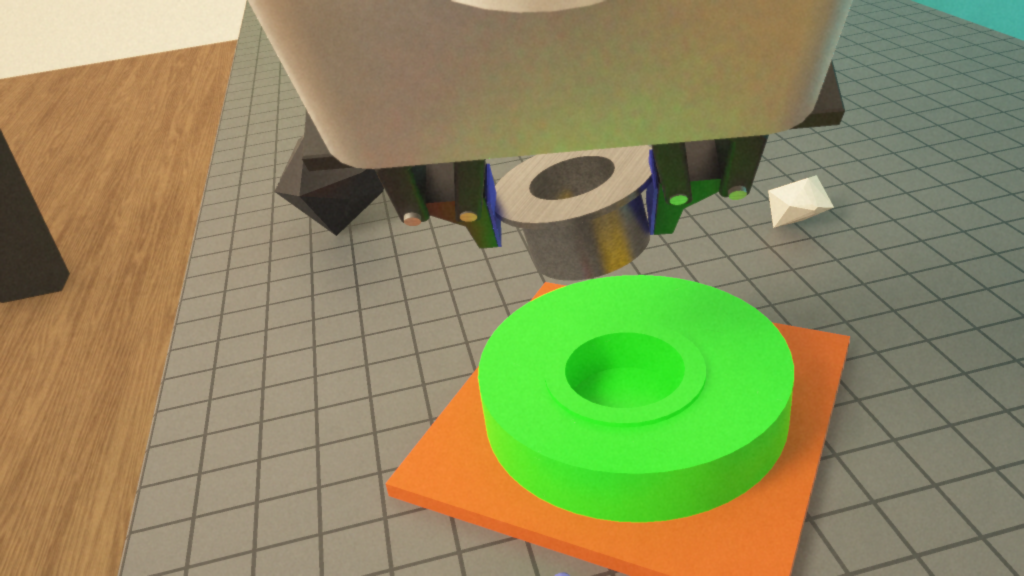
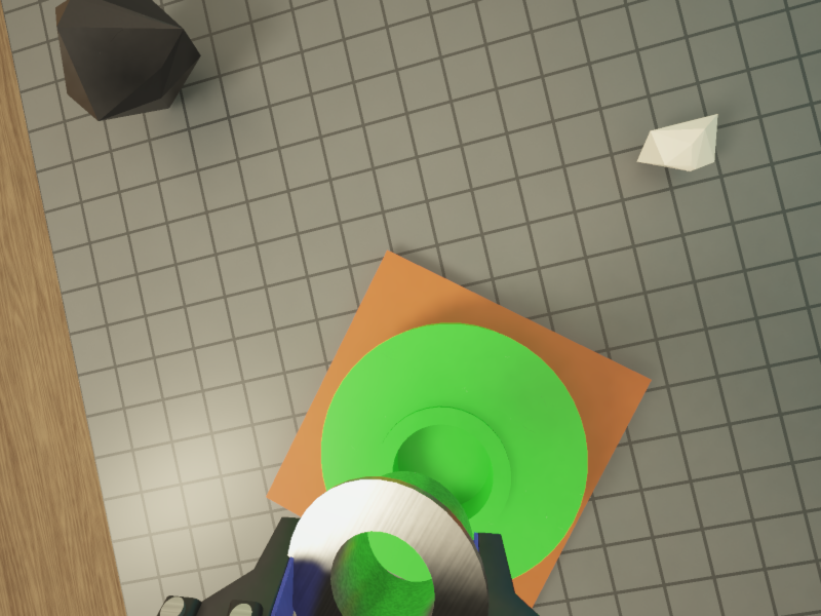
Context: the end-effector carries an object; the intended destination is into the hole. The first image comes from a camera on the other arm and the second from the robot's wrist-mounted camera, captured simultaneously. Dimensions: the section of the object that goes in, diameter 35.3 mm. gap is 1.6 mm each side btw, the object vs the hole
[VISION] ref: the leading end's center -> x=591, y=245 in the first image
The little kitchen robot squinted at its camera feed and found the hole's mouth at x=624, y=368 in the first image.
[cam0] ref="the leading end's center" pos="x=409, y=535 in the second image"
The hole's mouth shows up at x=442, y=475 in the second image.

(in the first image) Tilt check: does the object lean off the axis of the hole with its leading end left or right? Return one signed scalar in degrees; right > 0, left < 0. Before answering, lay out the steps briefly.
Leading end at x=591, y=245
20 mm back along its center line: x=574, y=186
If it were straight, that would be at x=587, y=184
The difference has a component of 13.1 px left
At about 3.57 px/mm, that's 13.1 / 3.57 = 3.7 mm
Its back end leans asin(3.7 / 20) = 11° that way, so its leading end points right
So: +11
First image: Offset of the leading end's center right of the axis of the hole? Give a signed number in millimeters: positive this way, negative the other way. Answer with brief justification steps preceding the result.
Leading end at x=591, y=245, hole at x=624, y=368
Gap along the axis ≈ 46.5 mm
Pushed straight in, it lands at x=599, y=368
Its miss has a component of 25.1 px left
Scale that way ≈ 3.11 px/mm
Offset = 25.1 / 3.11 = 8.1 mm
So: -8.1
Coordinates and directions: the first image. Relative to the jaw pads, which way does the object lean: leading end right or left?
Right
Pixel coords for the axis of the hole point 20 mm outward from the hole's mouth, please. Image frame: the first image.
x=622, y=317
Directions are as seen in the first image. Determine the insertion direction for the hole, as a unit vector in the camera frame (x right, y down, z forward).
[0.10, 0.83, 0.54]
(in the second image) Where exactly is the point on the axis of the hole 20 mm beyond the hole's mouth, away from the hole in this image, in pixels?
x=441, y=497
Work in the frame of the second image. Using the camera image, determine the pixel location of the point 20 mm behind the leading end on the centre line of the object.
x=385, y=579
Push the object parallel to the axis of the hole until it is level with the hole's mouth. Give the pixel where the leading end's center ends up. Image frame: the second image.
x=421, y=472
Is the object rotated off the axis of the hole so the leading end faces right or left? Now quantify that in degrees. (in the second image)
Right, 11 degrees
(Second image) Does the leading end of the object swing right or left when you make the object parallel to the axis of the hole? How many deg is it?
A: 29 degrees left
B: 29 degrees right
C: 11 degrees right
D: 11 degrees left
D
